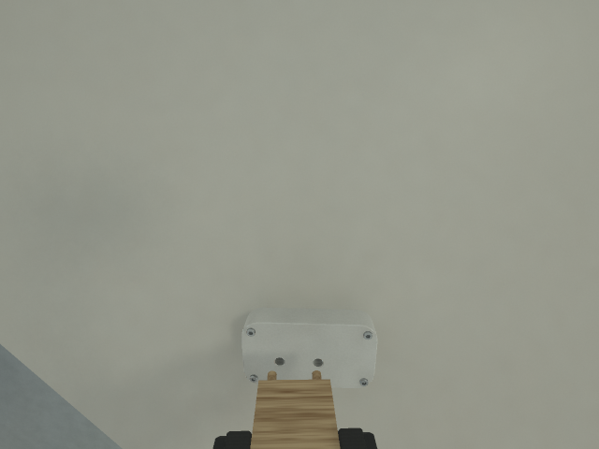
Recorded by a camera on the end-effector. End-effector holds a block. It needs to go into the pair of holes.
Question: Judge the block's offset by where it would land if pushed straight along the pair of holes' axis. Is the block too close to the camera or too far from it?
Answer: Too close

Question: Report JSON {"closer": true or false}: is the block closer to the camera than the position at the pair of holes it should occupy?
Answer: {"closer": true}

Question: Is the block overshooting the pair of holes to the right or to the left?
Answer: left

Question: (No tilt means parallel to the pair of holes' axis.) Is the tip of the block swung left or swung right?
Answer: It's swung left.

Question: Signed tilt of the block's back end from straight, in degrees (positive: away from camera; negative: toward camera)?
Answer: +3°
